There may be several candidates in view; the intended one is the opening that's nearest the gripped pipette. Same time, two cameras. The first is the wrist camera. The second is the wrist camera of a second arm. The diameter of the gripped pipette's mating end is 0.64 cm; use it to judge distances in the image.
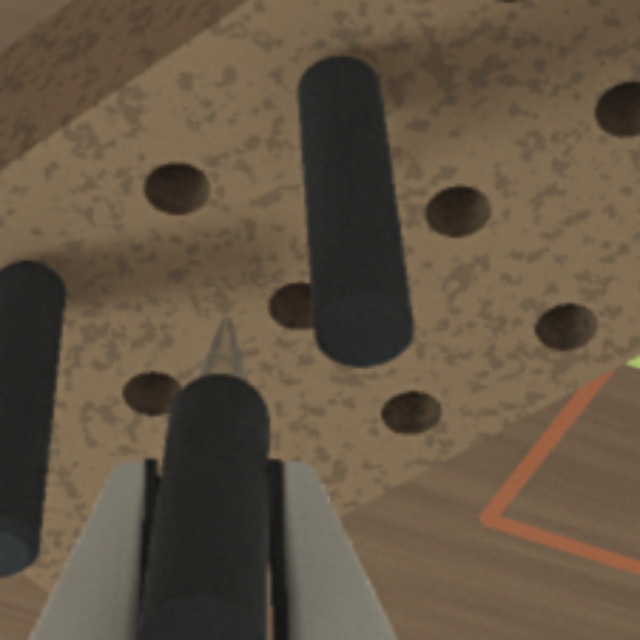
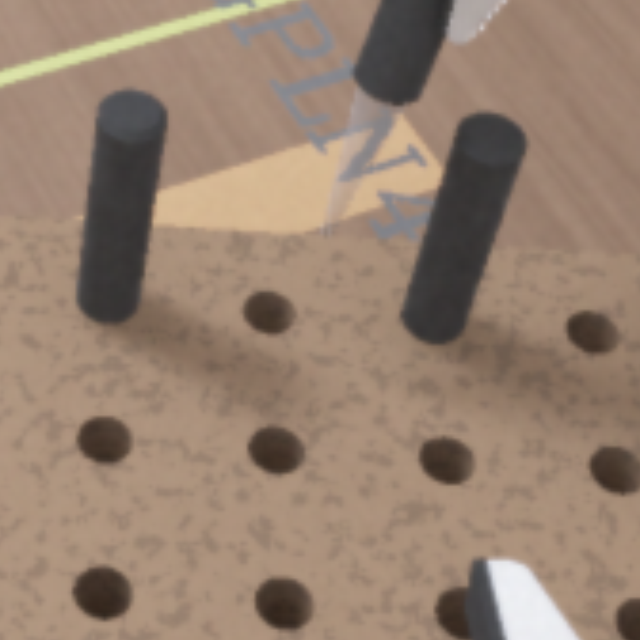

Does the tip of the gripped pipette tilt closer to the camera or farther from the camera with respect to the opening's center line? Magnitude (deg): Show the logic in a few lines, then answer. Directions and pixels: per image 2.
If it were straight, the gripped pipette would be seen about 40° from end-on
It's seen about 60° from end-on
Its back end leans 60 - 40 = 20° farther from the camera, so its tip points closer to the camera
=> closer, 20°

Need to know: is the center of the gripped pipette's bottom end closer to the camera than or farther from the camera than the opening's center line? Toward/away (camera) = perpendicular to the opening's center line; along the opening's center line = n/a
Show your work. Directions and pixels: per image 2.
Image 2: tip at (325, 234), opening at (269, 312)
Image 1: tip at (226, 323), opening at (177, 189)
Let g be the gap along the axis, d the offset away from image 2's camera, and s the offset to the right in image 2
s ≈ 4.7 mm
In image 2 it looks 11.3 mm out along the axis: 0.61 g + 0.79 d - 0.01 s = 11.3
In image 1 it looks 13.2 mm out along the axis: 0.61 g - 0.7 d - 0.37 s = 13.2
Solving: g = 21.7 mm, d = -2.4 mm
=> closer

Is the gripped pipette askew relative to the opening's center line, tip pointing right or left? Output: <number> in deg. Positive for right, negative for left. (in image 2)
-7
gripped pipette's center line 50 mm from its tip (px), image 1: (206, 579)
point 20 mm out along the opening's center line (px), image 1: (173, 311)
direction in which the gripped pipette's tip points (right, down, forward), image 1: [0.04, -0.23, 0.97]
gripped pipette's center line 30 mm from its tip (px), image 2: (406, 34)
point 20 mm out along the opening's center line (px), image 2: (290, 219)
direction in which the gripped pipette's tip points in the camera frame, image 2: [-0.26, 0.84, 0.48]
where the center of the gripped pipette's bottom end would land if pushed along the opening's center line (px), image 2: (300, 335)
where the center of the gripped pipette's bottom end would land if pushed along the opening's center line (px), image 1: (225, 190)

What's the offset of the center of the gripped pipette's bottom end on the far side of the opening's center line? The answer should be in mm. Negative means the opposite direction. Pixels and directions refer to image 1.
0.1
